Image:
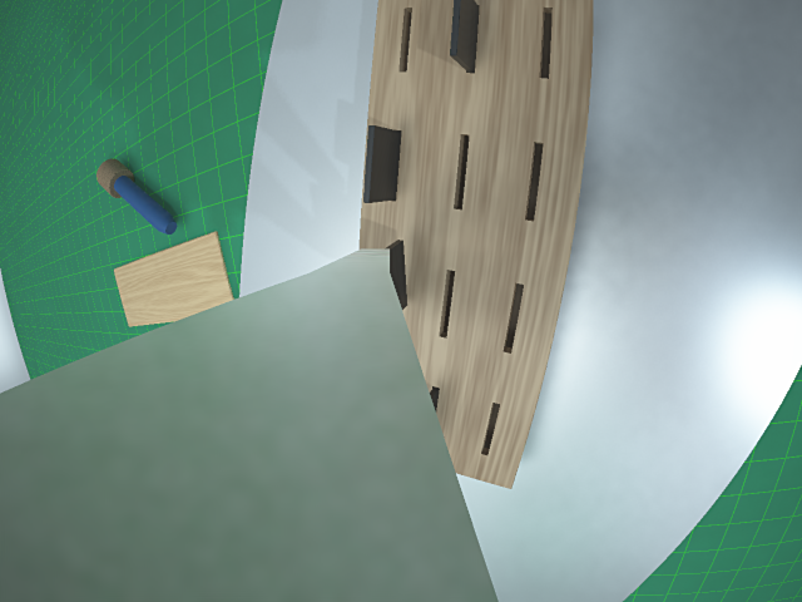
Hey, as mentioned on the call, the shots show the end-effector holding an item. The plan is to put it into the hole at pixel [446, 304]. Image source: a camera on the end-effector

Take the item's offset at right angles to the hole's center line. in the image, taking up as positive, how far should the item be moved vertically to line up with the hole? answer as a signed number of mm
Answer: -11 mm

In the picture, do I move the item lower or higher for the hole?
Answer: Move it lower in the picture.

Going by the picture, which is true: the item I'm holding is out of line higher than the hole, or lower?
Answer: higher

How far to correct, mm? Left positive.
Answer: -15 mm

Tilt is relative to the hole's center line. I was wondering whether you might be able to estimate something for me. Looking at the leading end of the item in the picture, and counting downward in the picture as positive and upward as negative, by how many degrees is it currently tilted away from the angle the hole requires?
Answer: -8.8°

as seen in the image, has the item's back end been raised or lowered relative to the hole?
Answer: it's been lowered.

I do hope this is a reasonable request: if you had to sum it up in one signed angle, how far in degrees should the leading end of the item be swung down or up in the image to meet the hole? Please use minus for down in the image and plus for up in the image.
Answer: -8.8°

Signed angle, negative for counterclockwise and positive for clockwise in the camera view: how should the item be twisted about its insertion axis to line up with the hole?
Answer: 5.0°

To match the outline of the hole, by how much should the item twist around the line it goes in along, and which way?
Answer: Clockwise, 5.0°.
